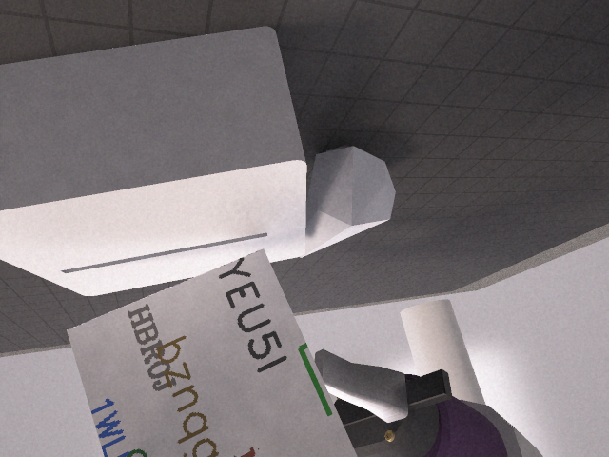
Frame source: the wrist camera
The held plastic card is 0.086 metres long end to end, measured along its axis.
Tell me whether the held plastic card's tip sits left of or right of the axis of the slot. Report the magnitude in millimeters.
right, 0.3 mm
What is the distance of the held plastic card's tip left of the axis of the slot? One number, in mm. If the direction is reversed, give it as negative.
-0.3
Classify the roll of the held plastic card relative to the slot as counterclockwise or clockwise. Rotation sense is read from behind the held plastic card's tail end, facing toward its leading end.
clockwise
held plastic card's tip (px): (170, 287)
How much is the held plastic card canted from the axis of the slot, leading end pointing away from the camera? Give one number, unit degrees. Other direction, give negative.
-1.3
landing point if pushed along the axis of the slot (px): (168, 254)
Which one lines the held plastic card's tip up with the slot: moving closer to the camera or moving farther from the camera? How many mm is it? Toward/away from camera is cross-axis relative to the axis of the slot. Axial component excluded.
closer, 1.1 mm
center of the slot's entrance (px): (167, 252)
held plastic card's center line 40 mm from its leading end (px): (226, 435)
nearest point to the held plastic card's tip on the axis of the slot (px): (169, 285)
